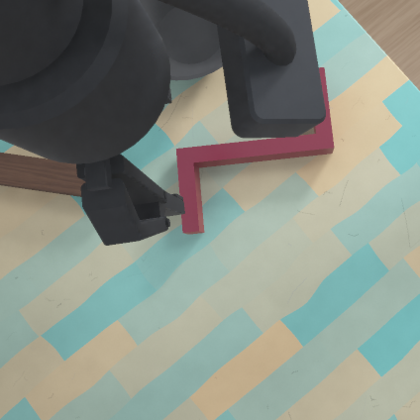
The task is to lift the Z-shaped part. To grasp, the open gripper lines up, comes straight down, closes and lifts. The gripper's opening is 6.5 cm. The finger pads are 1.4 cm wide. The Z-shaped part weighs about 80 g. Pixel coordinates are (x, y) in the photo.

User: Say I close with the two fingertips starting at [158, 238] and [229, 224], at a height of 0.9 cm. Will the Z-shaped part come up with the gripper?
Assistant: Yes.
